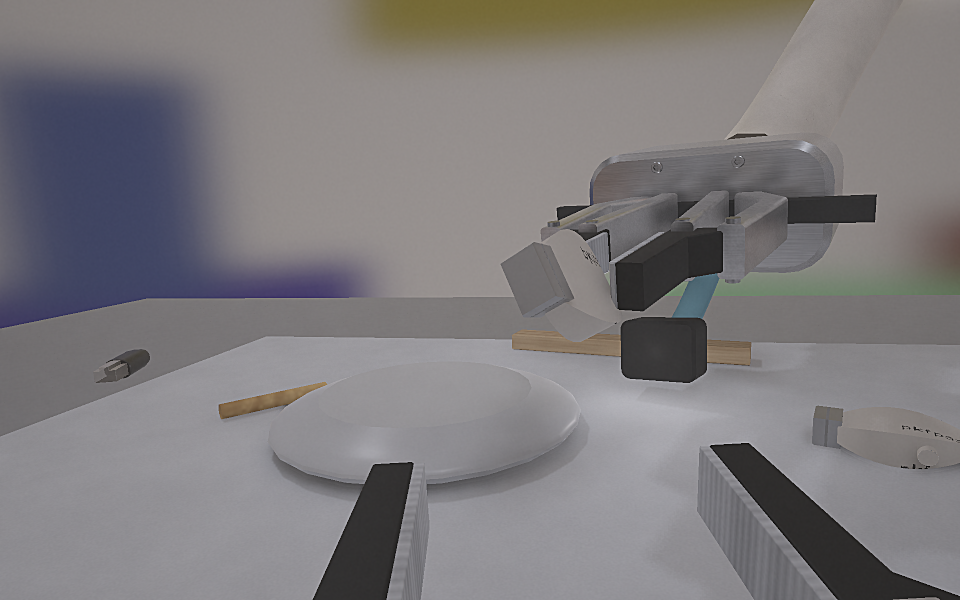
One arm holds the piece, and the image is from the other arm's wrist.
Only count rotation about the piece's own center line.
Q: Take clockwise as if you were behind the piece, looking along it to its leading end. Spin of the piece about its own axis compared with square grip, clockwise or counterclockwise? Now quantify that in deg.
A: Clockwise, 31 degrees
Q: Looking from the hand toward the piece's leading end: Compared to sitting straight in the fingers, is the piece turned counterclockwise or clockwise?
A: Clockwise
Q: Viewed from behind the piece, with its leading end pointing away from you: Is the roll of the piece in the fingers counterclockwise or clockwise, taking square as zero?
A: Clockwise
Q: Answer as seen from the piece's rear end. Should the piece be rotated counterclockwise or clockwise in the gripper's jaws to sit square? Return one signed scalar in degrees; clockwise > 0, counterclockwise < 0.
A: -31
